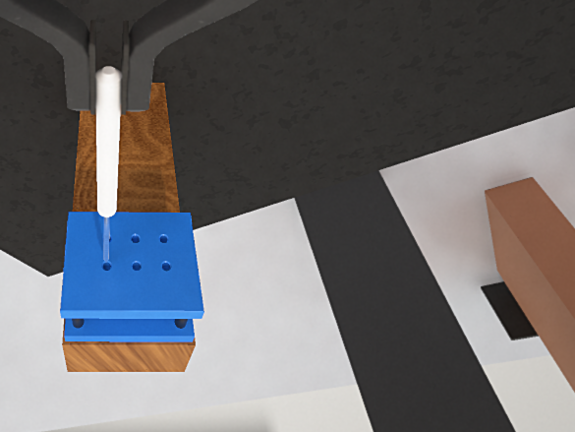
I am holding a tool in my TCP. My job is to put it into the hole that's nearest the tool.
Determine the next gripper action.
Shift the tool 1.1 mm to the far side. Then push it straight in.

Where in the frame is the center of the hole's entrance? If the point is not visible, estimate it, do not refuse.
[106, 265]

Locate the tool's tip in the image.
[106, 262]

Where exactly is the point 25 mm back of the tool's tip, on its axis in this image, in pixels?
[106, 230]

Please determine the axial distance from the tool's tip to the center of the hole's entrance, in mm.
5.1

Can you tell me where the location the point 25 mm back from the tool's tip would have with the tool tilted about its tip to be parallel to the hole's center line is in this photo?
[106, 230]

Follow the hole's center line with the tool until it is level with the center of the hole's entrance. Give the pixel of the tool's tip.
[106, 268]
